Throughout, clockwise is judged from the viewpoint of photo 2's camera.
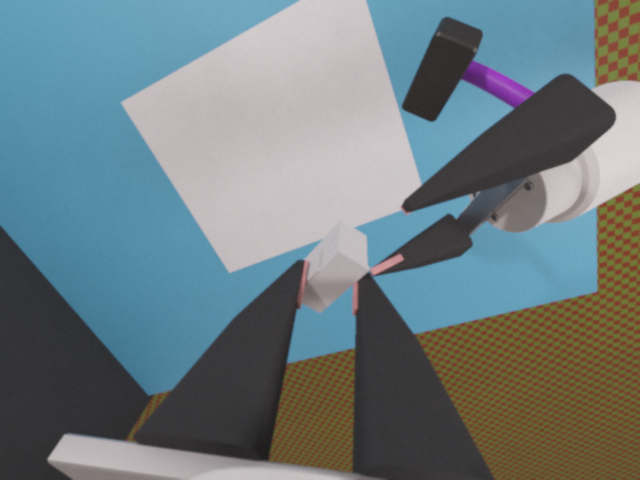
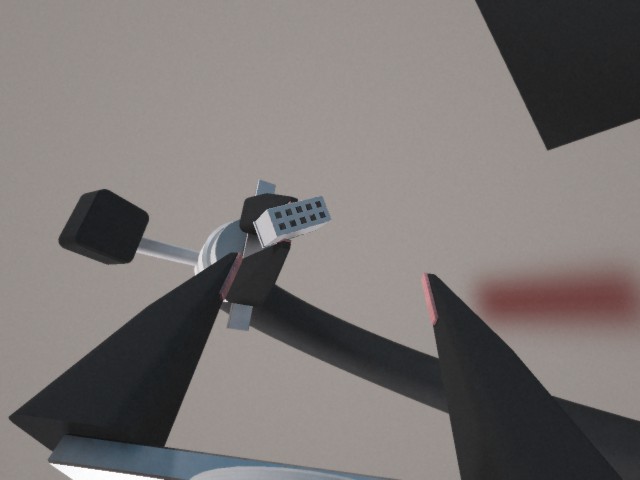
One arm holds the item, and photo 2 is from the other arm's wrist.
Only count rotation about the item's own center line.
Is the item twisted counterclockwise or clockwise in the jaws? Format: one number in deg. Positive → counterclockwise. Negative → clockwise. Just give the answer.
31.1
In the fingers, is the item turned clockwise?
no
